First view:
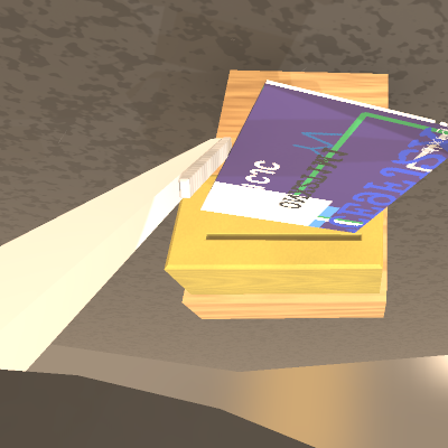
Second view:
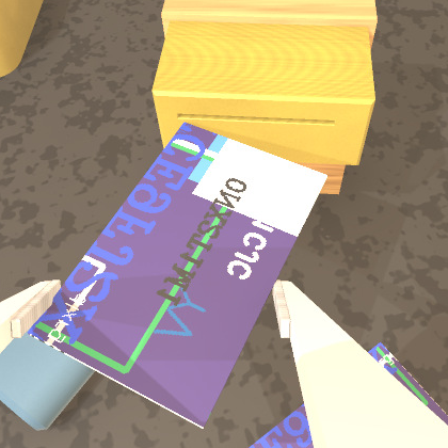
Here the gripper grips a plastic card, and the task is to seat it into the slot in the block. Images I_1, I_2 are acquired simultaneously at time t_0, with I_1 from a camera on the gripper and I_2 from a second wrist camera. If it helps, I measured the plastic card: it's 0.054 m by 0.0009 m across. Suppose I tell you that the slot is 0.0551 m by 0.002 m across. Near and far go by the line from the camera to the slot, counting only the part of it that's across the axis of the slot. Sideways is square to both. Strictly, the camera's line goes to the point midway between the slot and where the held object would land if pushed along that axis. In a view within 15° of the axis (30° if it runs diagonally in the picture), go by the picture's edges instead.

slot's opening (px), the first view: [284, 236]
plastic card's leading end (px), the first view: [281, 220]
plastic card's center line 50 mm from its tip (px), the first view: [329, 166]
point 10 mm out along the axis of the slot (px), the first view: [281, 228]
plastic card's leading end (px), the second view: [253, 148]
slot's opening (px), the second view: [255, 119]
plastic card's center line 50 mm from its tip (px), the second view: [180, 265]
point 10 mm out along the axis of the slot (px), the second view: [253, 140]
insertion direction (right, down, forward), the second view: [0.08, -0.80, 0.60]
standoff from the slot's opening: 11.5 mm
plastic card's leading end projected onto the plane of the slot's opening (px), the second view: [255, 123]
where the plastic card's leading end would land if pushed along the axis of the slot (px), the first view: [285, 231]

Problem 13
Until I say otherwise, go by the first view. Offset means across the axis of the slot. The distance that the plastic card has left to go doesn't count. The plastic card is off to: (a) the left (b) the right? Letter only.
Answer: b

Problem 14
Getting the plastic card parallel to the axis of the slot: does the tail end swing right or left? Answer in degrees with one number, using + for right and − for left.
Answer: -20

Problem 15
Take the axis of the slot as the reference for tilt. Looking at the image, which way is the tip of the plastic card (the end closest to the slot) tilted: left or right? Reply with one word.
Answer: left

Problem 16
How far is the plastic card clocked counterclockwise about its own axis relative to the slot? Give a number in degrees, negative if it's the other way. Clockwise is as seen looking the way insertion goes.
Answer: -1

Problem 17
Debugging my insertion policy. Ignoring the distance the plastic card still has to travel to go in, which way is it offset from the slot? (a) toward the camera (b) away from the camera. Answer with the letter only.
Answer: b

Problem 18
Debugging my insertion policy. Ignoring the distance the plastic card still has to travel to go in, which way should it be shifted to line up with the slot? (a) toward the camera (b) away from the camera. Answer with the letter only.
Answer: a

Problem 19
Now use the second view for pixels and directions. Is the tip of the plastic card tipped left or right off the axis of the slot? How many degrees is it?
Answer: right, 21 degrees

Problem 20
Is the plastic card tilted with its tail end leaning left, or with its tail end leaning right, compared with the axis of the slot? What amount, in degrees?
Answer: left, 21 degrees
